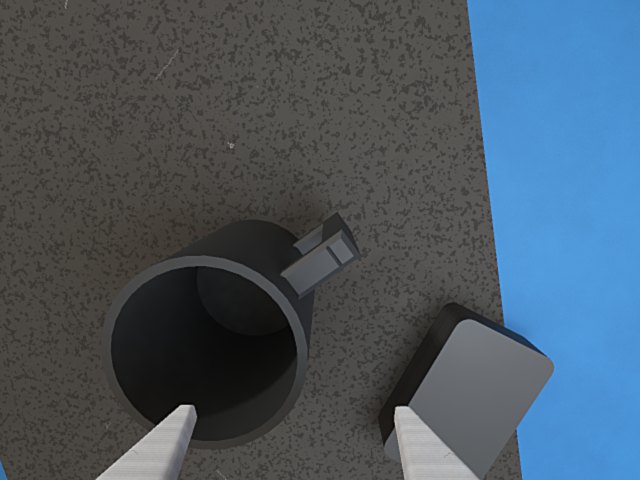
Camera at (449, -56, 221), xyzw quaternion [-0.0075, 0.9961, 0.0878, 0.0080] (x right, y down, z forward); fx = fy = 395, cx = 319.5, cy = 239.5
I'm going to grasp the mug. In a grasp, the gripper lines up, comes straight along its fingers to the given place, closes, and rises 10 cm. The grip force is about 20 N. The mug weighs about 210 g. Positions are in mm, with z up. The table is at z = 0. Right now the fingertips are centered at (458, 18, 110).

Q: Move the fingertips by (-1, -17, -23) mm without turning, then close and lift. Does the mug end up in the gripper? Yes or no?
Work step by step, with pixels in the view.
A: Open fingertips: (217, 330) and (389, 331)
Their height above the table: 87 mm
Way in: clear.
The fingers overlap it by 11 mm from their tips.
Width at the pads: 3 mm
Once gripped, the pads press on it head-on.
Weight: about 210 g
Center of mass: (248, 297)
The pads can hold that.
Answer: Yes
